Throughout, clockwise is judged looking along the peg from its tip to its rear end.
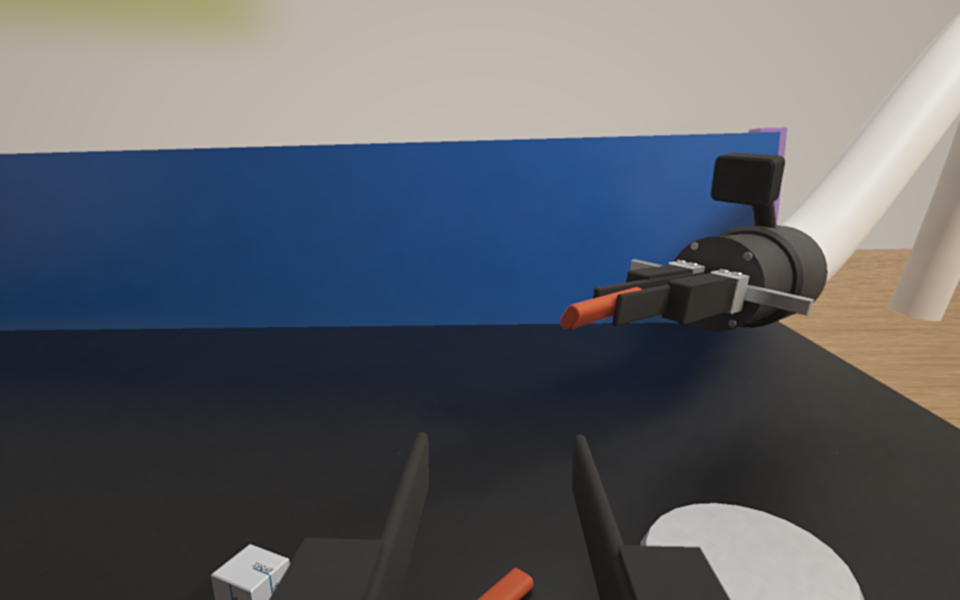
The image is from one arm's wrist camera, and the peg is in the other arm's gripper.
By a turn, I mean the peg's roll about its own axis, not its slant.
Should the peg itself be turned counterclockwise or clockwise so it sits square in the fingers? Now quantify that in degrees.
26.5° counterclockwise

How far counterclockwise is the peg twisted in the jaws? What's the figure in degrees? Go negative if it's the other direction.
-26.5
